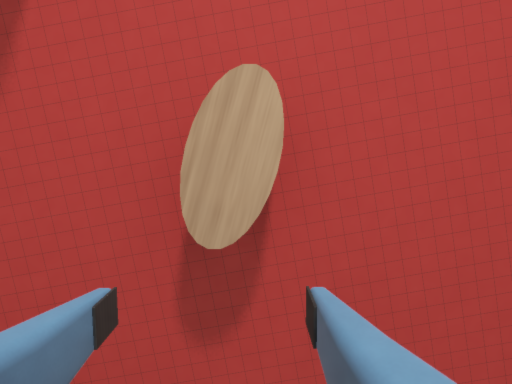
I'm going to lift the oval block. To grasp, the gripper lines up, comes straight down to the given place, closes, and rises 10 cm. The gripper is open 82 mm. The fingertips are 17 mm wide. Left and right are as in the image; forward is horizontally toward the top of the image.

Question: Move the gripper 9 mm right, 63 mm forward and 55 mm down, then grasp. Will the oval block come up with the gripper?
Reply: Yes.
